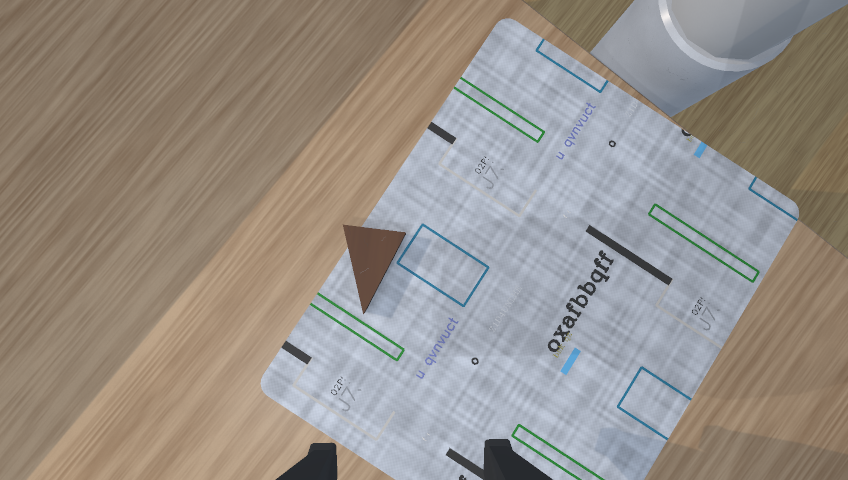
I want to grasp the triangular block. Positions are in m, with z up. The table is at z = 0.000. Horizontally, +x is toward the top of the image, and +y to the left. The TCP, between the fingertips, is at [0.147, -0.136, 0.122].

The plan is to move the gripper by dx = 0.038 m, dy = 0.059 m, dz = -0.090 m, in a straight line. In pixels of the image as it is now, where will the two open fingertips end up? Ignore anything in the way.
[255, 318] and [348, 317]

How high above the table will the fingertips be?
0.032 m

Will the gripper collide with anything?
No
